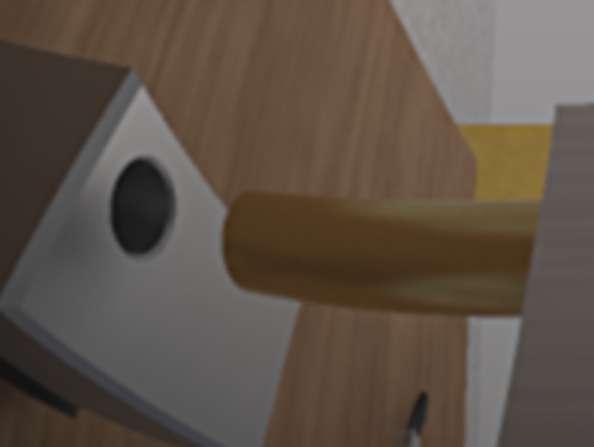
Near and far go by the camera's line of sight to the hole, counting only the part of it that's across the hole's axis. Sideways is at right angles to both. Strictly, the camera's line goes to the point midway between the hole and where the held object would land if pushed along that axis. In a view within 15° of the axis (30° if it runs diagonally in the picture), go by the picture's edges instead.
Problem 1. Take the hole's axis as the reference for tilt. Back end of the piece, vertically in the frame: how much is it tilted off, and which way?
1.7°, up
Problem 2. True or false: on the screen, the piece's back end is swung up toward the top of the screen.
True
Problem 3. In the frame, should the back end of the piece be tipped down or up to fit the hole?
down
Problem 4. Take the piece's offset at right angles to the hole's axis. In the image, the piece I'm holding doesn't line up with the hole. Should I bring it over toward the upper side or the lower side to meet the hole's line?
upper
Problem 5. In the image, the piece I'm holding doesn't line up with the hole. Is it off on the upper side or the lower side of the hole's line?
lower
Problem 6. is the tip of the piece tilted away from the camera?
yes
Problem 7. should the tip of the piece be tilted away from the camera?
no
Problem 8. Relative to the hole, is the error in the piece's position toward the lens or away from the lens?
Toward the lens
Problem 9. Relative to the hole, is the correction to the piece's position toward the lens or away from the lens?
Away from the lens
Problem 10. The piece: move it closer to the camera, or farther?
Farther
